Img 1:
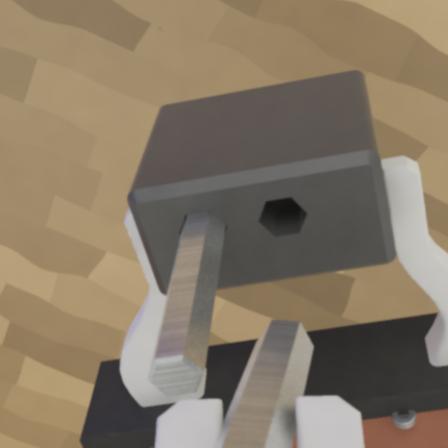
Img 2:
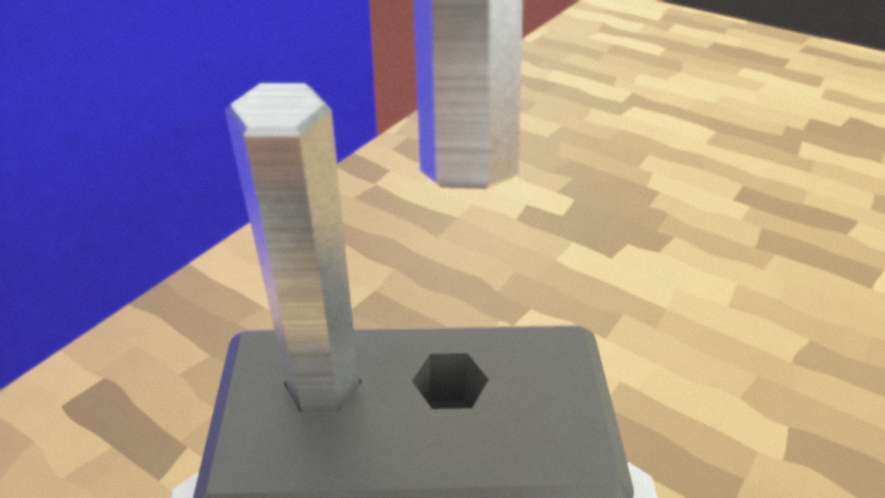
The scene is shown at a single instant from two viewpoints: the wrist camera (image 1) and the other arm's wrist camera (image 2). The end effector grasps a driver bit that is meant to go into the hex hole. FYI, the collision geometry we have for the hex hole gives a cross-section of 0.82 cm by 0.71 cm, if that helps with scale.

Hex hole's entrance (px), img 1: [282, 217]
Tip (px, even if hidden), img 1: [285, 343]
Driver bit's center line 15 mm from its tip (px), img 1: [270, 391]
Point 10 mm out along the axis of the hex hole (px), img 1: [281, 253]
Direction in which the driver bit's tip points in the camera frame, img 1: [0.12, -0.15, 0.98]
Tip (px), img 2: [468, 178]
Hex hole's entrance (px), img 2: [450, 380]
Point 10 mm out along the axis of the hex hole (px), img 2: [453, 317]
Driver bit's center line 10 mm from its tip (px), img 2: [467, 40]
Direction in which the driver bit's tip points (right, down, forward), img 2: [0.02, 0.93, 0.37]
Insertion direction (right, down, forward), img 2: [-0.02, 0.73, 0.69]
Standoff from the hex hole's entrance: 28.0 mm
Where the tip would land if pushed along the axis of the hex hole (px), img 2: [456, 393]
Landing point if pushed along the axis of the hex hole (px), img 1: [287, 225]
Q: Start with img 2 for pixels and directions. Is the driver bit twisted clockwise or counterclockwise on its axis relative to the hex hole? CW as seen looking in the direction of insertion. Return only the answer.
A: Clockwise
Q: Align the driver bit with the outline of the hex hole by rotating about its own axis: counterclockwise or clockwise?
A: Counterclockwise
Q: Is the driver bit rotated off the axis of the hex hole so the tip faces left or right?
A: Right
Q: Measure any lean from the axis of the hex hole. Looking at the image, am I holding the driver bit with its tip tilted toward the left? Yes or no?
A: No
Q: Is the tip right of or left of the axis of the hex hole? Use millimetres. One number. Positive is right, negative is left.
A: 0.7
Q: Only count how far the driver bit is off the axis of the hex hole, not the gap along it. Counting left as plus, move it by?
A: 0.7 mm
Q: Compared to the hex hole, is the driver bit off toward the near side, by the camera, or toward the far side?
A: Toward the near side, 1.6 mm.
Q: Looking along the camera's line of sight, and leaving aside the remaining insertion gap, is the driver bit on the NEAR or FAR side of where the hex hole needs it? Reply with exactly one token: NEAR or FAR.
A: NEAR
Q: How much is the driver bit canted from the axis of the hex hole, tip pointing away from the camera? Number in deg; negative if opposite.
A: -21.5
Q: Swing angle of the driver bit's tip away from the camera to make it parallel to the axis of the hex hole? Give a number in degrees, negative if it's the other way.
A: 21.5
